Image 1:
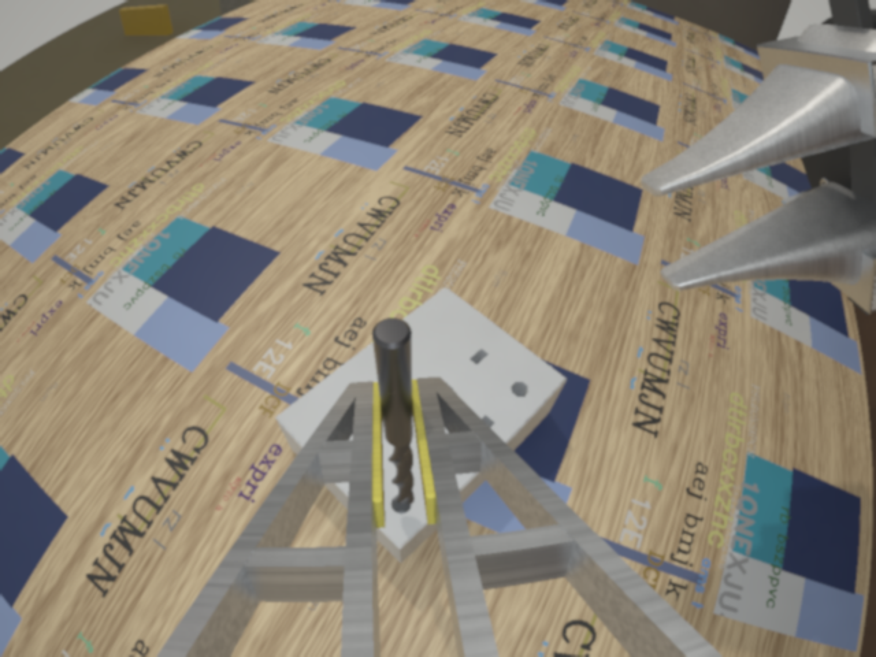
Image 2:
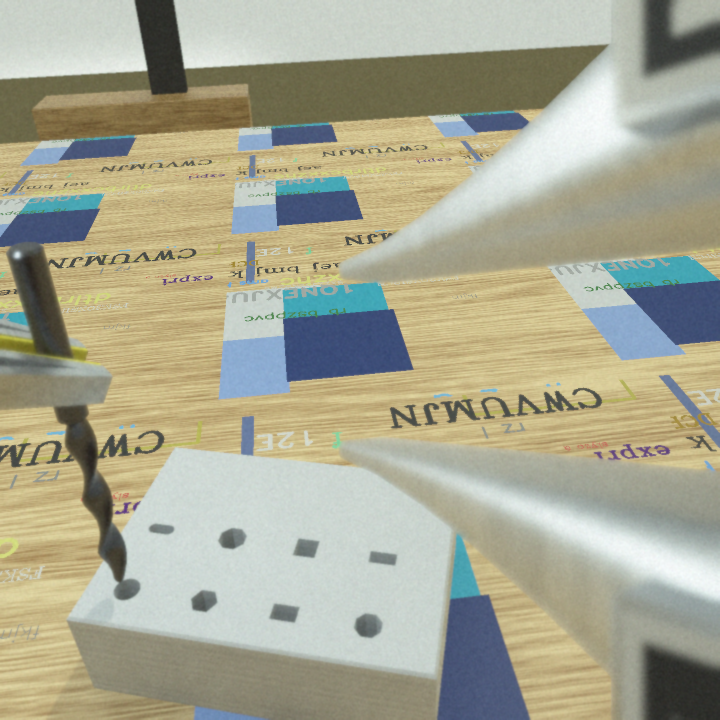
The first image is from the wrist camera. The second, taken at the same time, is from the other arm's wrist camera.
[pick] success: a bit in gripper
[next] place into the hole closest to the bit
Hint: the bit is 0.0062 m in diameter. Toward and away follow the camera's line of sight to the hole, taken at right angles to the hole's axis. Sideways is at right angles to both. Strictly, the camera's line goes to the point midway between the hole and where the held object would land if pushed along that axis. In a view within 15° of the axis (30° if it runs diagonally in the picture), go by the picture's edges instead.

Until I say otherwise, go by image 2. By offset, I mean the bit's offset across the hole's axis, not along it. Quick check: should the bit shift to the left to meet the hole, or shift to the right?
It should shift to the right.
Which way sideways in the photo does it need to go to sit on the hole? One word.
right
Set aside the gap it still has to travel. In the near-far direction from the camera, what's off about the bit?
It's too near the camera.
